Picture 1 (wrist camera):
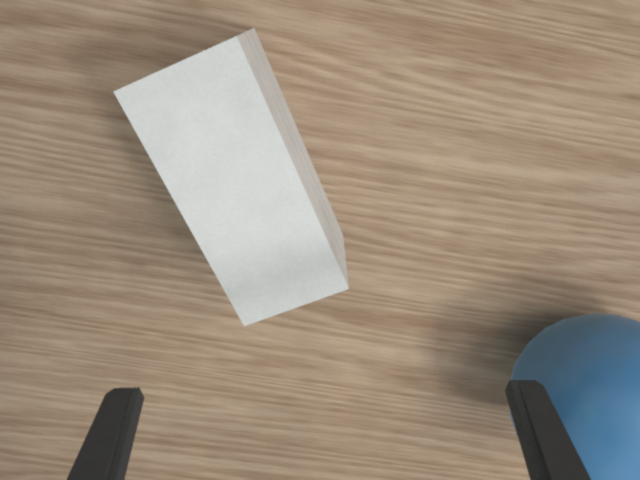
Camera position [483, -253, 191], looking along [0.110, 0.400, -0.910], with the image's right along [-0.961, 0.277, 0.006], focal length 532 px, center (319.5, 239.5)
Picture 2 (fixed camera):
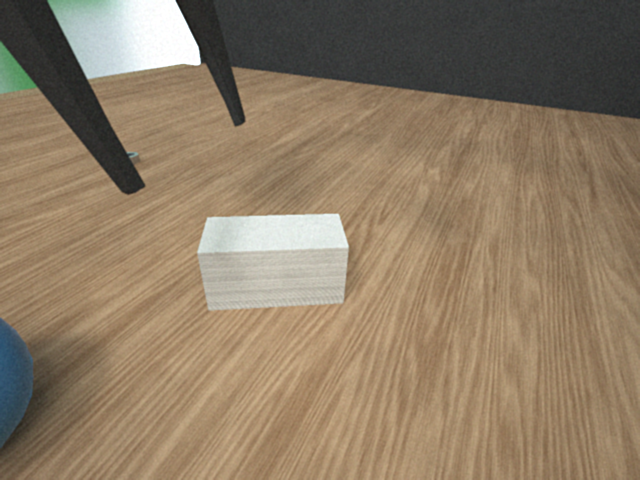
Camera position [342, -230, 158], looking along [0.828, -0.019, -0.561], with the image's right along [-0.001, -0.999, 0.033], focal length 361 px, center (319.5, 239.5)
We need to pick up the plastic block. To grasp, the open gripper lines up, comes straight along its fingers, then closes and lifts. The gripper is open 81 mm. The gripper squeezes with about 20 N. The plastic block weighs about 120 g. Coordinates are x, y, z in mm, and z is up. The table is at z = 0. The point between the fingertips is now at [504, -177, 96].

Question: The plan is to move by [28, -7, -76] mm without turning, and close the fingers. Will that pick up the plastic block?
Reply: Yes.
